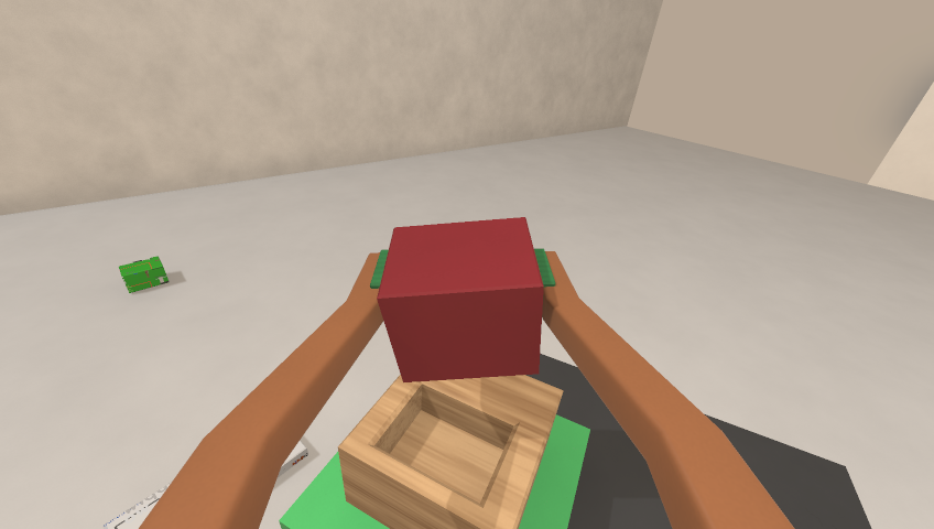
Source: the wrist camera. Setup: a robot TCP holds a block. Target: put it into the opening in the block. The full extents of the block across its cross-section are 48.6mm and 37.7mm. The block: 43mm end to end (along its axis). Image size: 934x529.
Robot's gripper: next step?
Swing the block's top 9.0 degrees right and 7.8 degrees farther from the camera, pivoting on its bottom. Turn it 26.8 degrees clockwise, as seen from its top. Shift the block 0.5 cm left and 0.9 cm closer to the camera. Then push it straight in.
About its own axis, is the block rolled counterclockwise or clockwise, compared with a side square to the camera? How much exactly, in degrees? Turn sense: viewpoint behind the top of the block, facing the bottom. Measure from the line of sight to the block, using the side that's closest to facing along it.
clockwise, 4.0 degrees
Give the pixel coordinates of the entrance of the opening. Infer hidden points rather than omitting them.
[447, 432]
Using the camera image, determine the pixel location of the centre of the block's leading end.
[469, 338]
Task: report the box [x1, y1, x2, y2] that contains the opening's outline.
[374, 381, 514, 500]
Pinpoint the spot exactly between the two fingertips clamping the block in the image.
[462, 263]
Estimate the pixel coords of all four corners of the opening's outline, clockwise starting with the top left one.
[422, 381], [514, 423], [480, 500], [374, 442]
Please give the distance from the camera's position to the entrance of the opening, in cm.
18.5 cm
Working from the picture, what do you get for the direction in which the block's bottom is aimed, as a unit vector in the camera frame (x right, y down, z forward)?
[0.08, 0.78, 0.62]
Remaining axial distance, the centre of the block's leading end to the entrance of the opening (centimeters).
4.7 cm
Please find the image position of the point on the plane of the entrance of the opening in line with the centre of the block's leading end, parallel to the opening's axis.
[460, 415]
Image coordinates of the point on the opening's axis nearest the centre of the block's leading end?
[454, 354]
